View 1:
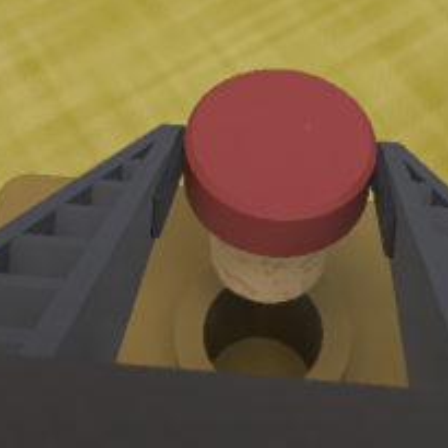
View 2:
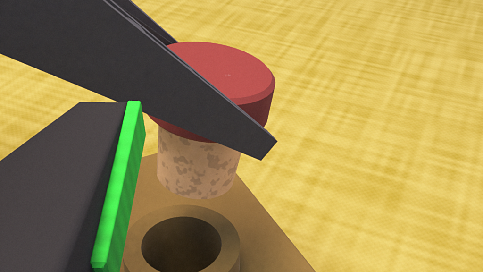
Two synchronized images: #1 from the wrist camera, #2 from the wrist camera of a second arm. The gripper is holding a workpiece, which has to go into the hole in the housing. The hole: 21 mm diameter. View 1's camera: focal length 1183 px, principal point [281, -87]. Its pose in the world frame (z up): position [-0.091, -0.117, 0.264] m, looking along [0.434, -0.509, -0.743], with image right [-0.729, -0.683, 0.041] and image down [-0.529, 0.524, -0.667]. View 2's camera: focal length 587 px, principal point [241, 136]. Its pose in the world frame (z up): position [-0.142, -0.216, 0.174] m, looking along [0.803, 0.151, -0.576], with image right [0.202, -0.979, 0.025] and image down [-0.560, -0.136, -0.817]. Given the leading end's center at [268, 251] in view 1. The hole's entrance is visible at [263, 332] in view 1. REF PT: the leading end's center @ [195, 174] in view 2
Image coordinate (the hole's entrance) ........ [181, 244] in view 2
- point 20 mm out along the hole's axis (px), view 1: [266, 281]
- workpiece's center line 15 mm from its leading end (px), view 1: [274, 194]
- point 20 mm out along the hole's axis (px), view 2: [178, 185]
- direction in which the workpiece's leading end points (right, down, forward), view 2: [-0.17, 0.83, 0.53]
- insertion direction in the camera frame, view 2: [-0.02, 0.82, 0.58]
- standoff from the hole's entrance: 22 mm
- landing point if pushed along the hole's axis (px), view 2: [197, 238]
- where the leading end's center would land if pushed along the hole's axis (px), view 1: [264, 306]
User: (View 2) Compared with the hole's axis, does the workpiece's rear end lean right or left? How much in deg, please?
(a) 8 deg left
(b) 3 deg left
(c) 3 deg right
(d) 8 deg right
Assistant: d
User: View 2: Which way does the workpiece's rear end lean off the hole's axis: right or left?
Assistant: right
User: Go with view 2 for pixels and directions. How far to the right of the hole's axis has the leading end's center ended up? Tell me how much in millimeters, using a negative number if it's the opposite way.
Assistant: +4
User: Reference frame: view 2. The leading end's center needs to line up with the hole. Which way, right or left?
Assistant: left
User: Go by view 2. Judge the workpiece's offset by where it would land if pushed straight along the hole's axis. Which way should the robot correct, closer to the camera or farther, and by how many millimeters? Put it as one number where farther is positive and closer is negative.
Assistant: -2 mm
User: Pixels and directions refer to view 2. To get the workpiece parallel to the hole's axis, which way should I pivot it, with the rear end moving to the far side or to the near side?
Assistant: near side
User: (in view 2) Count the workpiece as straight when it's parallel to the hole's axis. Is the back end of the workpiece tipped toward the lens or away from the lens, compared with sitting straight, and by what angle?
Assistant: Away from the lens, 2°
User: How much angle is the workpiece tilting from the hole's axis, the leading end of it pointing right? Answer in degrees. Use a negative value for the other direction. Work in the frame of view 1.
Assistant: -1
